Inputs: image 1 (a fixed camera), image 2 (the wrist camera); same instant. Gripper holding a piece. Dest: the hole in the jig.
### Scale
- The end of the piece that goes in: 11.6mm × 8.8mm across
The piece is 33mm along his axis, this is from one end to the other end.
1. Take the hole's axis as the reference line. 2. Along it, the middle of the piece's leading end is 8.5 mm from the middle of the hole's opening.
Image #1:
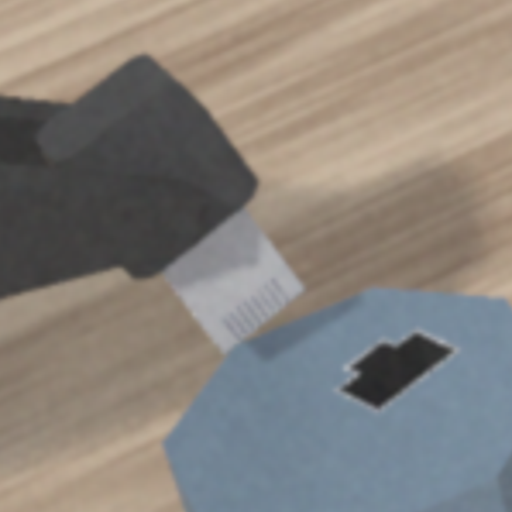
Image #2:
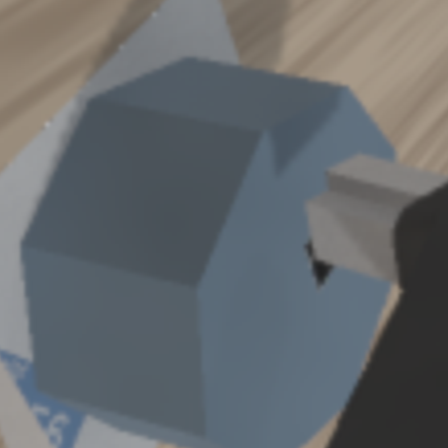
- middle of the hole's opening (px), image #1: x=397, y=370
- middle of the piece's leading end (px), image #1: x=256, y=312
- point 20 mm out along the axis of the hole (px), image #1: x=357, y=230
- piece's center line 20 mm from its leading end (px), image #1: x=163, y=189
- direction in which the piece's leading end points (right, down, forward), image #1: [0.46, 0.78, 0.42]
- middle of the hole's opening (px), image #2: x=336, y=231
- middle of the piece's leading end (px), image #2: x=348, y=208
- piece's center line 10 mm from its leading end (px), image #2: x=417, y=227
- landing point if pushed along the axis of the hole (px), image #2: x=278, y=193
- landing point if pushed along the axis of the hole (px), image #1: x=274, y=370

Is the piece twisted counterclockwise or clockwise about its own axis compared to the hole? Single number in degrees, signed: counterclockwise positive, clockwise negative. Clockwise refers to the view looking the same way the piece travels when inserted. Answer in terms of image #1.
-17

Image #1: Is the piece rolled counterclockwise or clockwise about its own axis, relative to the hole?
clockwise

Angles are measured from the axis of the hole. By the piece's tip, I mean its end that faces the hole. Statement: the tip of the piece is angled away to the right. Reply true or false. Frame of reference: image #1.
true

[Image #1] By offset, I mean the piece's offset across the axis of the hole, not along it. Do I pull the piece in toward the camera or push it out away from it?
Pull it in toward the camera, 7.8 mm.
